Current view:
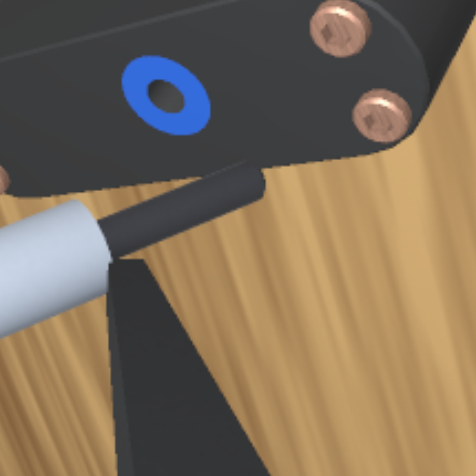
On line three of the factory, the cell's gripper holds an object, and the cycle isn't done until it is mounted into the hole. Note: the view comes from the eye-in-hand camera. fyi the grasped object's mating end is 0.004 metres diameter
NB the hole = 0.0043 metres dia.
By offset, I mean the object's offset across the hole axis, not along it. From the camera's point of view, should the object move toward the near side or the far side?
Toward the far side.
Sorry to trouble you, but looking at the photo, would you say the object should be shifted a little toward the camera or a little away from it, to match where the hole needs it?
away
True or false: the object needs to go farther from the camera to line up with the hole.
True
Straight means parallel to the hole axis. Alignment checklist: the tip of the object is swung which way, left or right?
right
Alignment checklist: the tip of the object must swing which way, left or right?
left
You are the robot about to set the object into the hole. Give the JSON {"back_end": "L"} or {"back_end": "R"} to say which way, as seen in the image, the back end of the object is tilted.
{"back_end": "L"}
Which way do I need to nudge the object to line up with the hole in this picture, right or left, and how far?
Left, 11.9 mm
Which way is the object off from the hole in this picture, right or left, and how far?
Right, 11.9 mm
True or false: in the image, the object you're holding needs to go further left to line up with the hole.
True
